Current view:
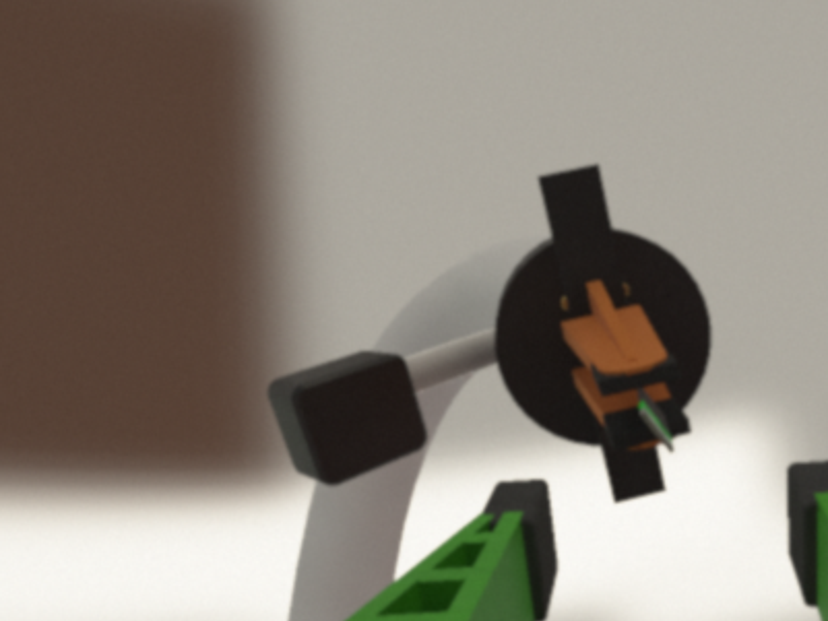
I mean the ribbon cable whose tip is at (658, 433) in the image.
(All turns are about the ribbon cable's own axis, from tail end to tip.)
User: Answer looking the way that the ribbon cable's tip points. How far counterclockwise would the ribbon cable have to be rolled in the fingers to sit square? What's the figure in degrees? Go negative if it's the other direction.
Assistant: 25.2
